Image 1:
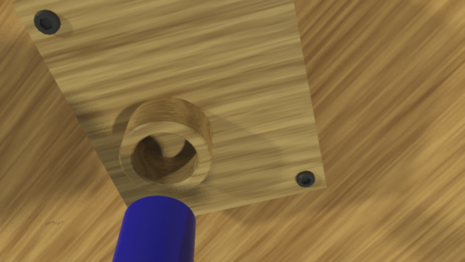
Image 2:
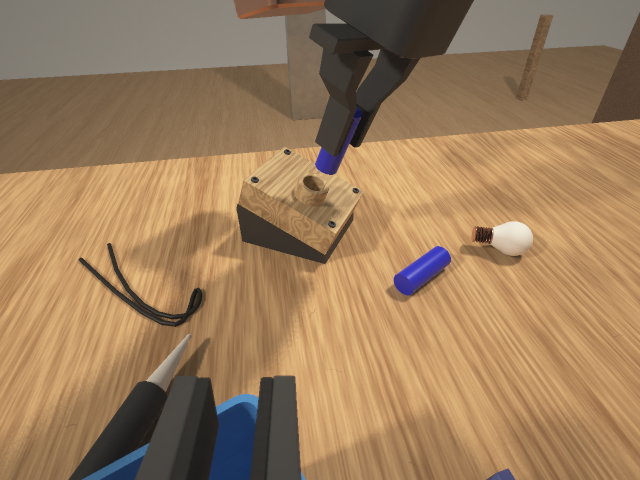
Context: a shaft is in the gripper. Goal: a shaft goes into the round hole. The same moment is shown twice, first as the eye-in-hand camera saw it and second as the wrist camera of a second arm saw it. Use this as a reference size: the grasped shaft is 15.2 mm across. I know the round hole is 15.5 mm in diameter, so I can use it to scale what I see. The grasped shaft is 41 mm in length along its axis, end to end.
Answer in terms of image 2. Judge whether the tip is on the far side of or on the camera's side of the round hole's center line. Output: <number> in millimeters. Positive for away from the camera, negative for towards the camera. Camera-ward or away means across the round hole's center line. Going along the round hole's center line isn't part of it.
-1.5

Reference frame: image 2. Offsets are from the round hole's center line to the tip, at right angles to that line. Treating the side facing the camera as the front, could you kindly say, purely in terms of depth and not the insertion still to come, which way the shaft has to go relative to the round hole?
Toward the back

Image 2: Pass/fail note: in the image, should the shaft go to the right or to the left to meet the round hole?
To the left

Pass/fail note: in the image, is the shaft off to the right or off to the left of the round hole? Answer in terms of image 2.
Off to the right
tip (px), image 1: (160, 222)
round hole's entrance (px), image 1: (165, 160)
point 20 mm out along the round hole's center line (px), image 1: (155, 223)
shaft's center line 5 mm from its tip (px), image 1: (157, 240)
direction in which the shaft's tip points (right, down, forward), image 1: [-0.04, -0.56, 0.83]
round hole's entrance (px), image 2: (314, 182)
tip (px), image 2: (326, 167)
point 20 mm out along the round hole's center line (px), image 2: (323, 159)
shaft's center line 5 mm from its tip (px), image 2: (328, 160)
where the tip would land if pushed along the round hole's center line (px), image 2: (318, 186)
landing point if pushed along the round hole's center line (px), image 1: (167, 172)

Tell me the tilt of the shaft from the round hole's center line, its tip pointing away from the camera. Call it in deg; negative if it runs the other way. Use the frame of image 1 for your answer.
0
